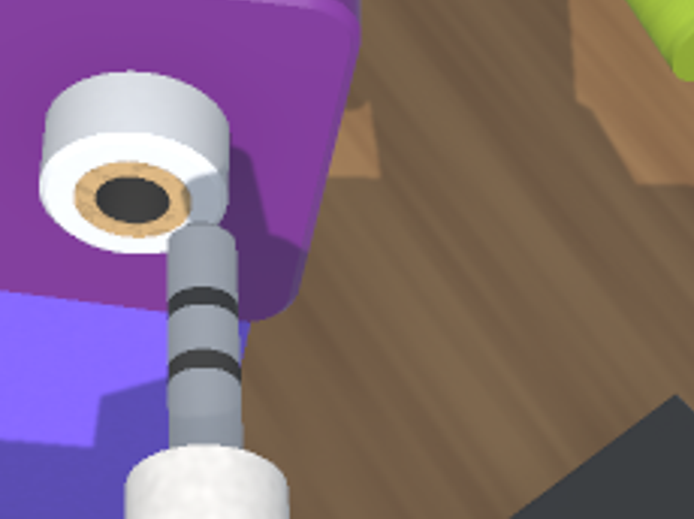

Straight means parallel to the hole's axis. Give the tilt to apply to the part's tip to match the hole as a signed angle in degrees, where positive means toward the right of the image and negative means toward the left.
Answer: +3.1°
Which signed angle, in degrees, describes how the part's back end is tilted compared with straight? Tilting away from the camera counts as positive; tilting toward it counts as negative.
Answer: +1.6°
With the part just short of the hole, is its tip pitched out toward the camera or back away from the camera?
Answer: Out toward the camera
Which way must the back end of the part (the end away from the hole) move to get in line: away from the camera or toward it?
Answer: Toward it
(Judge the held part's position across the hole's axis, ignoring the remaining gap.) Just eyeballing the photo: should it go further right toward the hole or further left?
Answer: It should go further left.
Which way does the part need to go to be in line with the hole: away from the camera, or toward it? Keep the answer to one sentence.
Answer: It needs to go away from the camera.
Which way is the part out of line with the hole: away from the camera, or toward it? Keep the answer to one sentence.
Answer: It is out of line toward the camera.
